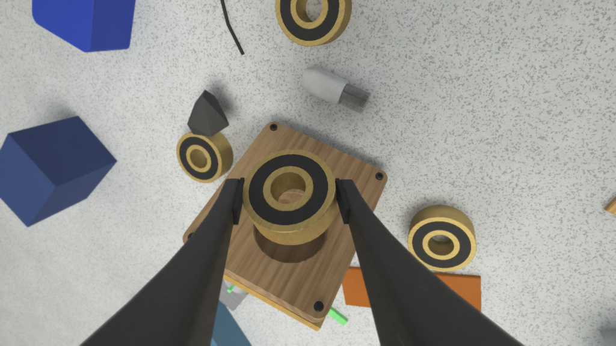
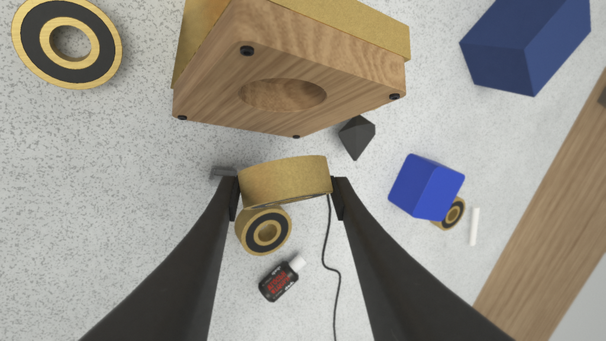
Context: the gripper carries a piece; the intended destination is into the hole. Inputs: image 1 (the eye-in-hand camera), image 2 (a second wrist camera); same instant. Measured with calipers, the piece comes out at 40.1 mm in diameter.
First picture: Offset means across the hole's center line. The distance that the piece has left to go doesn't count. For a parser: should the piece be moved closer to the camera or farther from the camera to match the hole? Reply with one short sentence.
It should be moved farther from the camera.

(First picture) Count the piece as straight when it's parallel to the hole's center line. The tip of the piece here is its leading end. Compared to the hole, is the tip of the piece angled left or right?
Right.

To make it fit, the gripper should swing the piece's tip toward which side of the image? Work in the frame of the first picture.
Left

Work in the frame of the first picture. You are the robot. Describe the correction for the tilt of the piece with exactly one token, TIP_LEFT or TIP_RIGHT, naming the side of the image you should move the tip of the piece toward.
TIP_LEFT
